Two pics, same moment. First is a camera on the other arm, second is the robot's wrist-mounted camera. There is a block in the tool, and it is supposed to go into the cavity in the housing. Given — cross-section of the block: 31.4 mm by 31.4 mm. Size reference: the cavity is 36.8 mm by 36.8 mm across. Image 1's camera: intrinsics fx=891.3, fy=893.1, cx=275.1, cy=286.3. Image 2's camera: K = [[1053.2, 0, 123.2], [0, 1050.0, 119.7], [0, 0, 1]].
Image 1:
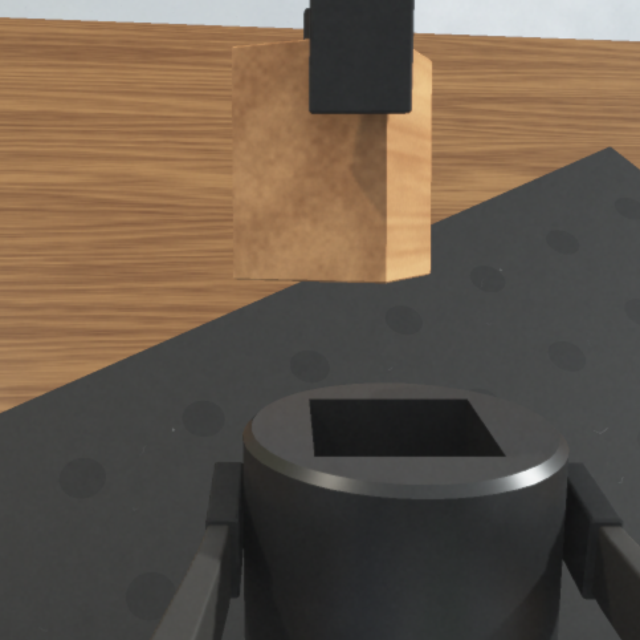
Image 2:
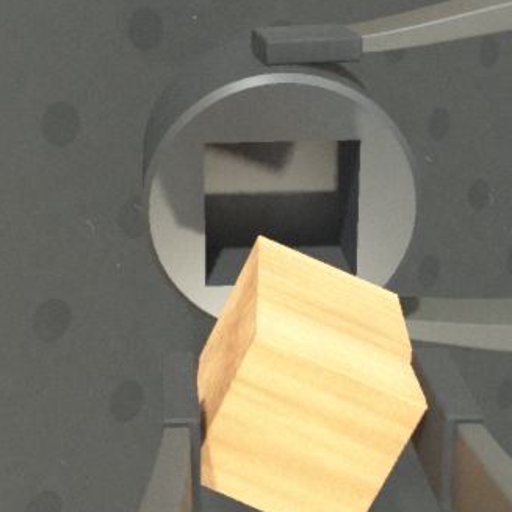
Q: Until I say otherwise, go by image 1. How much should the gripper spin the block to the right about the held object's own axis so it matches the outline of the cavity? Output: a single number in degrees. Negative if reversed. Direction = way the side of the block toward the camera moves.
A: 24
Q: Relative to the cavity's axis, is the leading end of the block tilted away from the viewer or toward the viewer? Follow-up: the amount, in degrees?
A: Toward, 6°
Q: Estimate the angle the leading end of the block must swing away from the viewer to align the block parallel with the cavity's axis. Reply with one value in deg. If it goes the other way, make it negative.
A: 6
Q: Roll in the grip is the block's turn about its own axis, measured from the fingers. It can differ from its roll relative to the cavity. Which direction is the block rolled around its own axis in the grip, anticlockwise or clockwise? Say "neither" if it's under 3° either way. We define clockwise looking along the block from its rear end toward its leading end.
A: Clockwise
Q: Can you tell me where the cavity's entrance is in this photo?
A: [398, 425]
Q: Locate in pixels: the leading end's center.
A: [336, 277]
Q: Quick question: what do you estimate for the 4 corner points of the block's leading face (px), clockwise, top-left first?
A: [233, 279], [295, 271], [430, 274], [386, 283]
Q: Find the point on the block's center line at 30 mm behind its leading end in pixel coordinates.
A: [336, 129]
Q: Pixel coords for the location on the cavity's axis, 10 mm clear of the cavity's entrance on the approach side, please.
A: [399, 379]
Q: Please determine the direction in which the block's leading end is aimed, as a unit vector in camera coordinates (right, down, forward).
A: [0.00, 1.00, 0.07]
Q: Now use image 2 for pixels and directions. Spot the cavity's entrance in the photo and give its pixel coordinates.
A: [281, 214]
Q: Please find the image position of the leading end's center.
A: [296, 325]
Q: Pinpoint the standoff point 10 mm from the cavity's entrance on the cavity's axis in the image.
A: [286, 229]
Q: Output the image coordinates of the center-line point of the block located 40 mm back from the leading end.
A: [301, 427]
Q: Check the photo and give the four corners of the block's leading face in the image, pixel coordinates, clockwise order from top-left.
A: [259, 234], [396, 294], [332, 412], [200, 355]
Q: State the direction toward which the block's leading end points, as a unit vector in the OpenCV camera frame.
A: [0.13, -0.27, 0.95]
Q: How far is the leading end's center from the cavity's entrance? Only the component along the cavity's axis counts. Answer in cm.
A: 3.17 cm
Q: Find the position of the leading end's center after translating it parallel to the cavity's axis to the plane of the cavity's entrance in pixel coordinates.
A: [279, 266]
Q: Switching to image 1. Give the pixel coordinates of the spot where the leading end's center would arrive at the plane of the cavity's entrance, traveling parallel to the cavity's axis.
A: [334, 424]
